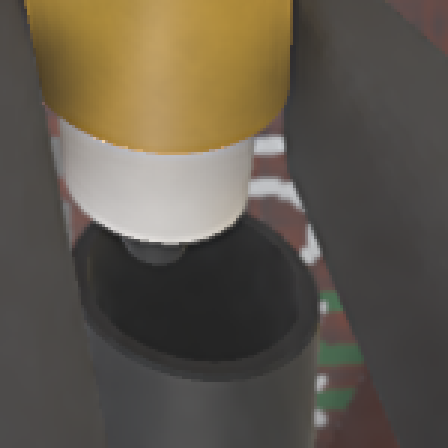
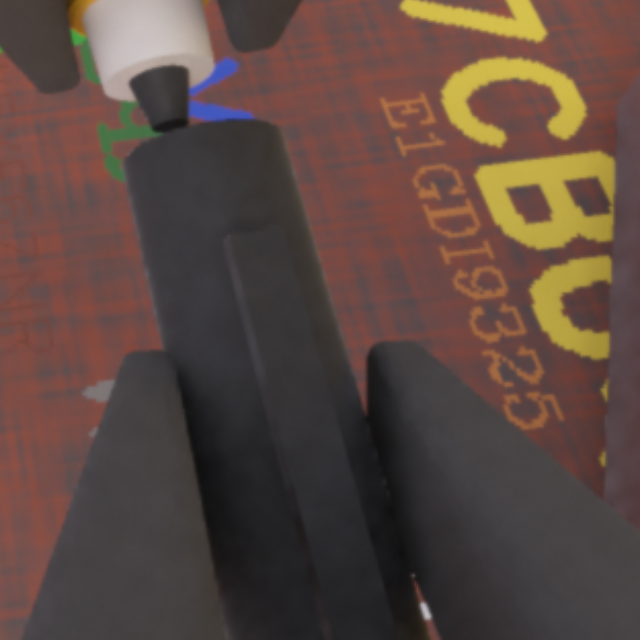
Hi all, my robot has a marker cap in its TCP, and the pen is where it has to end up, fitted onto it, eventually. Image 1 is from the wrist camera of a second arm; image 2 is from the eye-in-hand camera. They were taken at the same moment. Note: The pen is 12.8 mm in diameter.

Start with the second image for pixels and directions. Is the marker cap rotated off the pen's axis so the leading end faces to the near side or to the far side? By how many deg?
0°
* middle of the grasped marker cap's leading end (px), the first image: (191, 278)
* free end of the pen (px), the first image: (154, 242)
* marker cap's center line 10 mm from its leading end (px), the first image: (189, 392)
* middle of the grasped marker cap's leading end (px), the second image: (200, 148)
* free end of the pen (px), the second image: (170, 126)
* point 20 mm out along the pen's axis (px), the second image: (220, 320)
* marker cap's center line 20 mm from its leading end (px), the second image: (252, 348)
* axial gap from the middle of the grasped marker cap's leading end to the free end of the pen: 3.0 mm
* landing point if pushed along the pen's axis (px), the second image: (193, 121)
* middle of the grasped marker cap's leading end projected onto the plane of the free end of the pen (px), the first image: (191, 243)
